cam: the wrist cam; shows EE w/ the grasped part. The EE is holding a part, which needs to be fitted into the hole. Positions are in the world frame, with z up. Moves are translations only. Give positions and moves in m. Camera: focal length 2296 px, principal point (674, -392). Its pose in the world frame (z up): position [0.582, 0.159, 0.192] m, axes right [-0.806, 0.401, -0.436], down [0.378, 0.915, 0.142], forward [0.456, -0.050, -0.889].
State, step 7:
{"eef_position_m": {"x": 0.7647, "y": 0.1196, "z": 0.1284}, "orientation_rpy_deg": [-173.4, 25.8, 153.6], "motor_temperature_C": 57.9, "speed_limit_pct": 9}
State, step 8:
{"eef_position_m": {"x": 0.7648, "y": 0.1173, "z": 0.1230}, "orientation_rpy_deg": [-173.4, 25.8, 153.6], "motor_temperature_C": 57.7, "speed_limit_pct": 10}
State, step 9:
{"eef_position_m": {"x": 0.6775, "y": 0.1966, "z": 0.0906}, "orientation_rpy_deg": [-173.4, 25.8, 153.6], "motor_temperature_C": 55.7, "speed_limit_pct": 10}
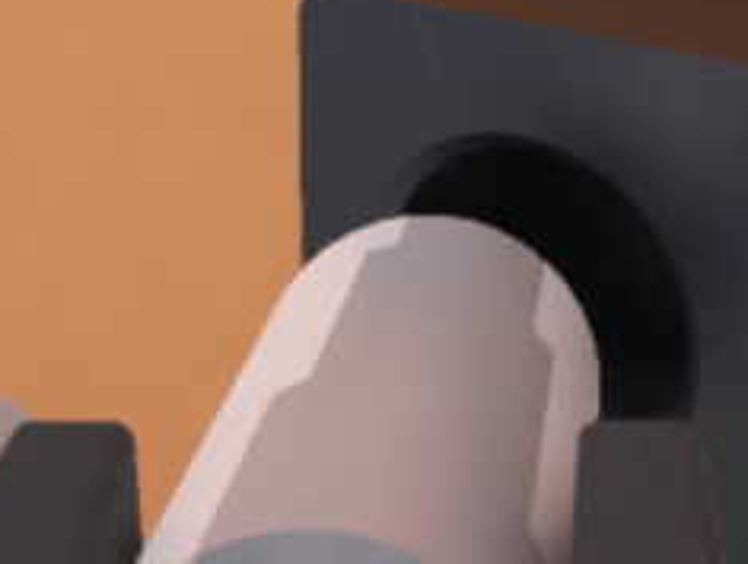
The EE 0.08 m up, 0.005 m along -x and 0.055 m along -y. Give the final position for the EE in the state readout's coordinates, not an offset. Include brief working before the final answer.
Now at {"x": 0.6775, "y": 0.1966, "z": 0.0906}
Move by {"x": -0.0050, "y": -0.0550, "z": 0.0800}
x: 0.6775 - 0.0050 = 0.6725
y: 0.1966 - 0.0550 = 0.1416
z: 0.0906 + 0.0800 = 0.1706
Final answer: {"x": 0.6725, "y": 0.1416, "z": 0.1706}

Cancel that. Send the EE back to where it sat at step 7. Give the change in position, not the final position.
{"x": 0.0872, "y": -0.0770, "z": 0.0378}

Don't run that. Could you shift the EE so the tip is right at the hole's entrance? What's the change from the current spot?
{"x": 0.0005, "y": 0.0012, "z": -0.0135}

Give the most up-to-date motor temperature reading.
55.7 C
